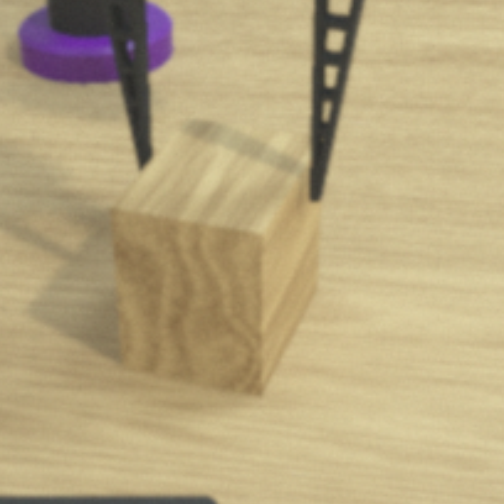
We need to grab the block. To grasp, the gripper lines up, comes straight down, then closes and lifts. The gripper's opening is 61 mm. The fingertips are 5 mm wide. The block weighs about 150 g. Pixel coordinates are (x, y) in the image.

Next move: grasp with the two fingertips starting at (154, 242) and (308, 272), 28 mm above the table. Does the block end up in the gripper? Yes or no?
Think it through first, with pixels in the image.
Way in: clear.
The fingers overlap it by 39 mm from their tips.
Width at the pads: 53 mm
Once gripped, the pads press on it head-on.
Weight: about 150 g
Center of mass: (223, 251), 6 mm horizontally from the middle of where it's gripped
The pads can hold that.
Answer: Yes
